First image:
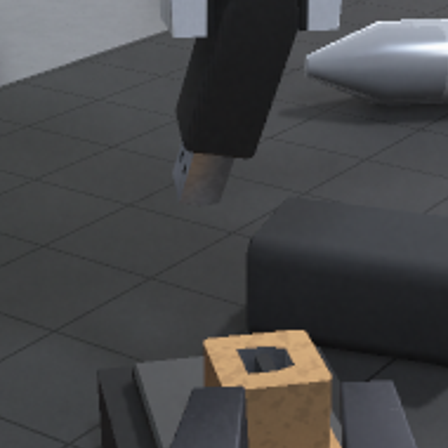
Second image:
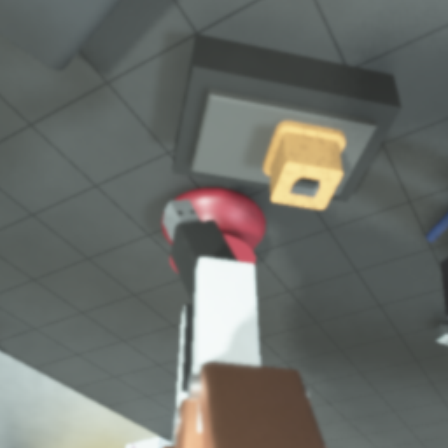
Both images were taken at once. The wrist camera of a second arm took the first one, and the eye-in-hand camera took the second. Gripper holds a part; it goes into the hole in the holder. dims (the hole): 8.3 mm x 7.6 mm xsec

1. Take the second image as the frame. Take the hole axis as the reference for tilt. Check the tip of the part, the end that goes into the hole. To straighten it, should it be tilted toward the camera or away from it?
Toward the camera
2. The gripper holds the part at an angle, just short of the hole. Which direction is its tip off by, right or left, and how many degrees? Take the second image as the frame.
Left, 22 degrees
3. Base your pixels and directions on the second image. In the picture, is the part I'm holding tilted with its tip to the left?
Yes
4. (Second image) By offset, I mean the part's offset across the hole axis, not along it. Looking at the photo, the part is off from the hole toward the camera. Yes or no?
Yes
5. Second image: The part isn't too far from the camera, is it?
No, it isn't.
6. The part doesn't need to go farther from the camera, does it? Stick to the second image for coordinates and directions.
Yes, it does.
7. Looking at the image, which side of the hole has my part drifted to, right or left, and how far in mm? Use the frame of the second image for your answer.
Left, 37 mm
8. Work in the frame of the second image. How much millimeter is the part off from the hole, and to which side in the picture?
37 mm to the left
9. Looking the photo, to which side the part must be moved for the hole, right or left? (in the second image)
Right
